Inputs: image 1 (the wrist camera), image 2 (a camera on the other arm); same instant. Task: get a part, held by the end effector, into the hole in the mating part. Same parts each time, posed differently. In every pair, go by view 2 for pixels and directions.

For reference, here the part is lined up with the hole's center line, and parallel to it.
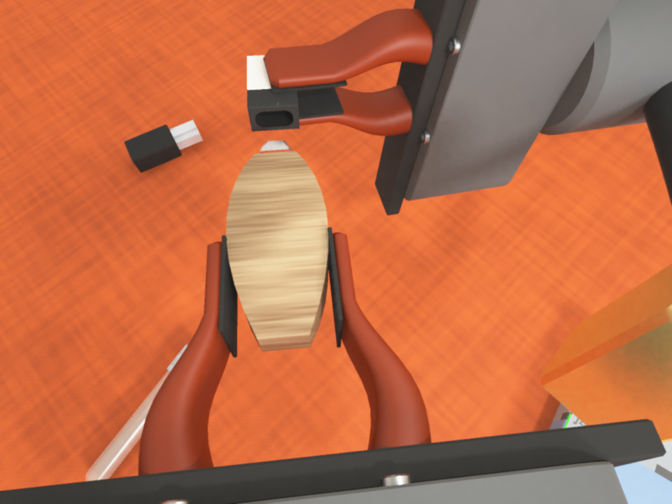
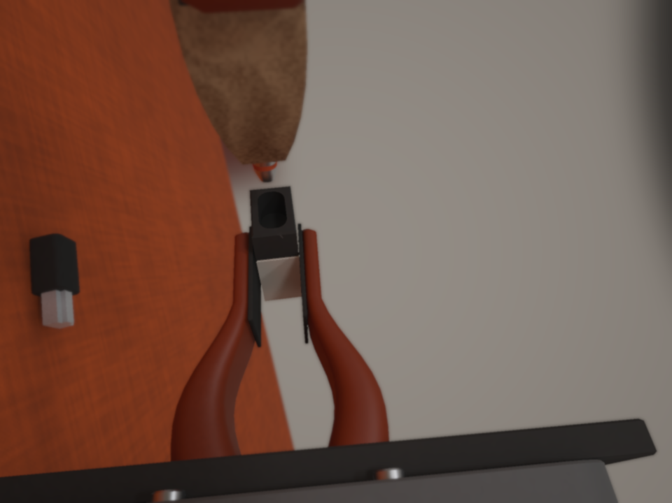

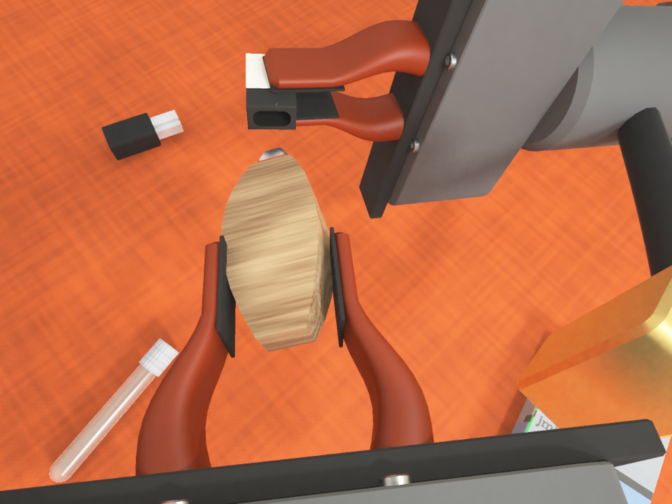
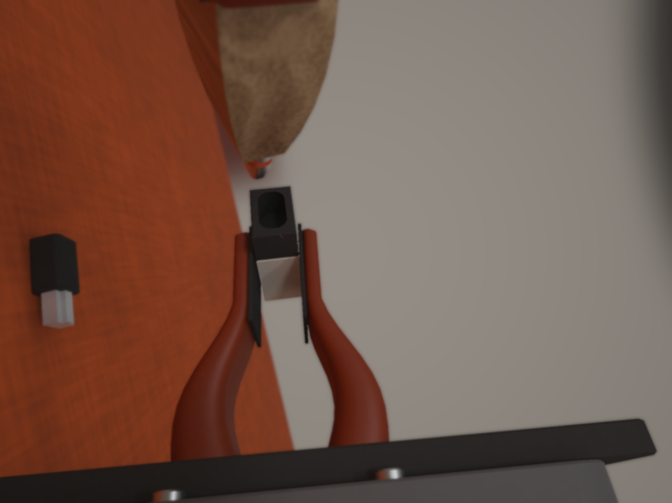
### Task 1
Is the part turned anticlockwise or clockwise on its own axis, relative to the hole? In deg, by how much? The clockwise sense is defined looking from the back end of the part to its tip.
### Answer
Anticlockwise, 19°
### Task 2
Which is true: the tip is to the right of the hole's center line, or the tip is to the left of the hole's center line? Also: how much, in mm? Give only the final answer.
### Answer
Left, 2.2 mm
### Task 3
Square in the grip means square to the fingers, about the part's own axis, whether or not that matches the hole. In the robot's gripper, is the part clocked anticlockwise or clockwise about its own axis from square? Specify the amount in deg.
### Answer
Anticlockwise, 14°
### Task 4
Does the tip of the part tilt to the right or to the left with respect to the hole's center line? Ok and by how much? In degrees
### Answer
Left, 6°
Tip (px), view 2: [254, 169]

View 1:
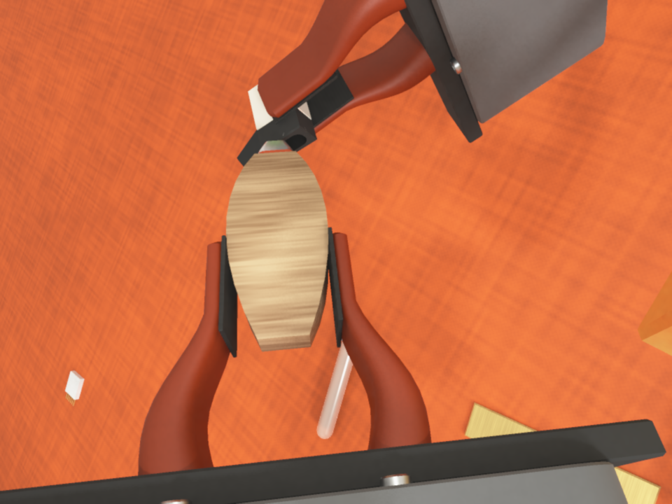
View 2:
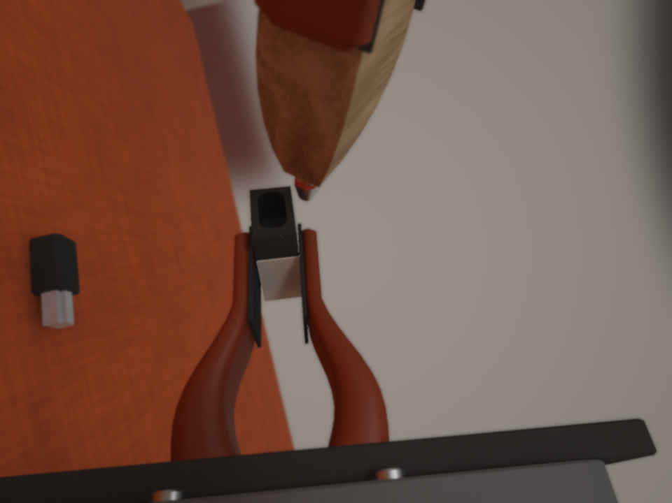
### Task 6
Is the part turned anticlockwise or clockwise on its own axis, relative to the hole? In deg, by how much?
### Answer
Clockwise, 34°
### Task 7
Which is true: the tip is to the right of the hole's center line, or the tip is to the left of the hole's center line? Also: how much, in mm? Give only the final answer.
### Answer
Right, 8.0 mm
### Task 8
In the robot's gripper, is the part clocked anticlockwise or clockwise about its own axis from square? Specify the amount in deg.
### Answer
0°
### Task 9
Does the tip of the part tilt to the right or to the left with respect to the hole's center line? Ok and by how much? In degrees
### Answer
Left, 11°
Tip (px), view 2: [309, 192]

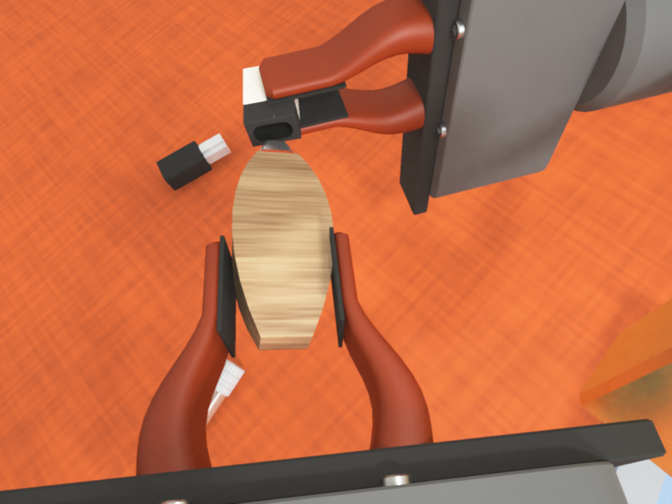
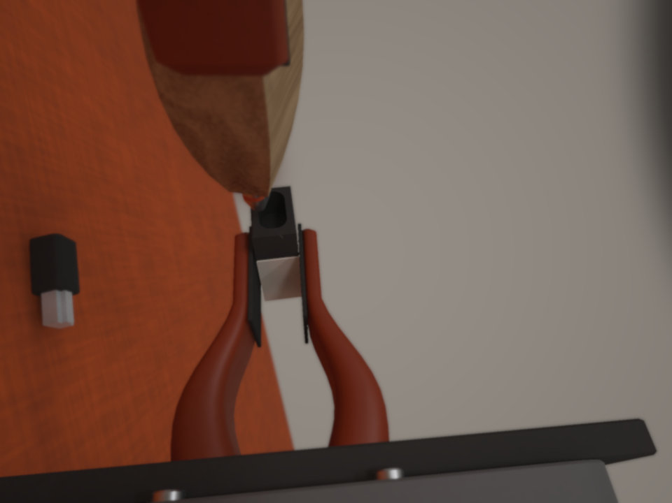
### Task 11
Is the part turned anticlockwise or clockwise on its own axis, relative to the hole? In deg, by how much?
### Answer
Clockwise, 19°
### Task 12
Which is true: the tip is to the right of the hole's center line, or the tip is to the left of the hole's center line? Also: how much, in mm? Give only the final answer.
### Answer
Left, 2.0 mm
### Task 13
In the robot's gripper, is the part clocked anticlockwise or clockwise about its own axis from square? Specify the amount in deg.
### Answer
Clockwise, 11°
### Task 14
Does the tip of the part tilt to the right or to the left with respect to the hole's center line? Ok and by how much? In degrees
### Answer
0°
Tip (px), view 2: [261, 200]

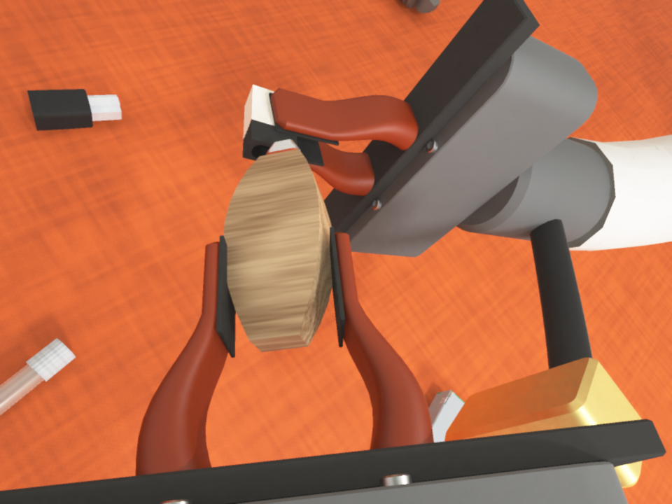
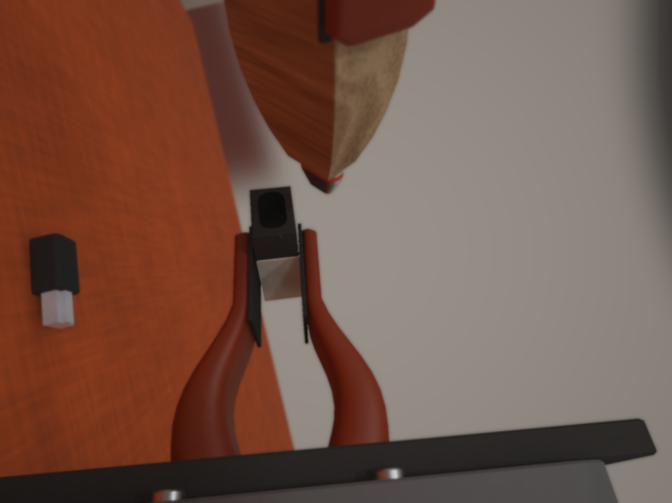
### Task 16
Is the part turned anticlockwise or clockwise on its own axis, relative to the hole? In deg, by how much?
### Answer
Anticlockwise, 38°
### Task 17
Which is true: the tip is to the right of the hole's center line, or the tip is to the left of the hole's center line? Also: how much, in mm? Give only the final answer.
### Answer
Right, 10.8 mm
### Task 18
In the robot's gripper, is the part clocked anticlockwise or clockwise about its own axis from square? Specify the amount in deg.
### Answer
Anticlockwise, 13°
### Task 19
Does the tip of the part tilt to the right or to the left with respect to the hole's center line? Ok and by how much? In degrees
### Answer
Right, 1°
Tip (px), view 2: [322, 185]

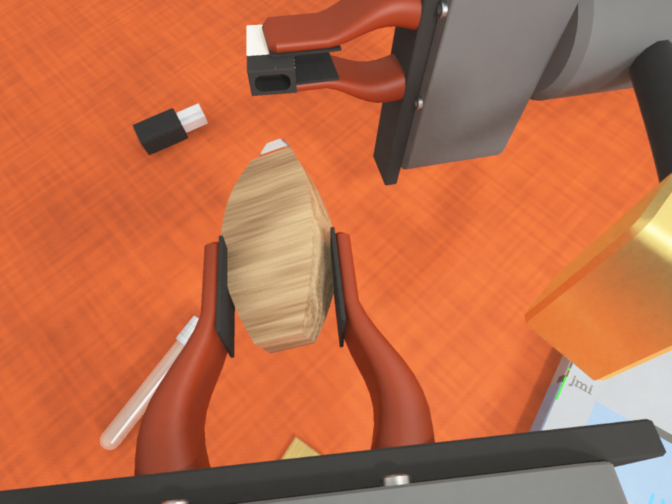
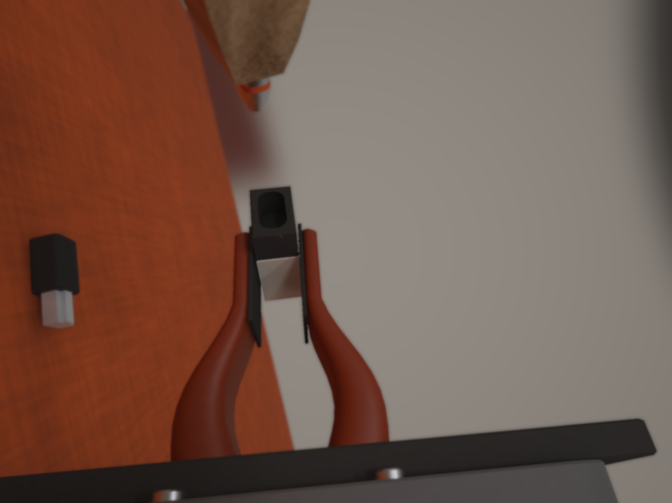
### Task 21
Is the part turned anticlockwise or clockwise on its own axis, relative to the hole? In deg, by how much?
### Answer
Anticlockwise, 20°
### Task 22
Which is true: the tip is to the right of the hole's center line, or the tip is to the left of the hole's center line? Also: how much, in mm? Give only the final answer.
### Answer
Left, 0.6 mm
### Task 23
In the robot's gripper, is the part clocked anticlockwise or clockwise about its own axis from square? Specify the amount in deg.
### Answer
Anticlockwise, 21°
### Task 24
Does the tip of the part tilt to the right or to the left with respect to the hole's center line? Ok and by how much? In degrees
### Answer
0°
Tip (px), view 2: [253, 102]
